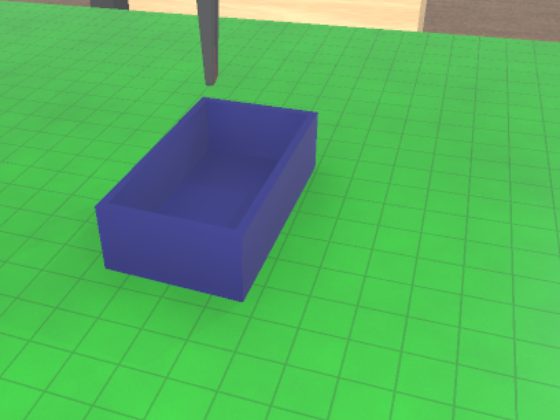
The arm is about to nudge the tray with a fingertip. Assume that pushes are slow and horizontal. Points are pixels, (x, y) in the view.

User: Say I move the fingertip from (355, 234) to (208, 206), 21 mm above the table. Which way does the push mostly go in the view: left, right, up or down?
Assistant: left

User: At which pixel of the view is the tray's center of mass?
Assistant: (220, 191)

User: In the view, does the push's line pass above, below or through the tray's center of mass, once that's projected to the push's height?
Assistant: Below it

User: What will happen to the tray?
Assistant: It slides, and turns clockwise by about 20° (seen from above).
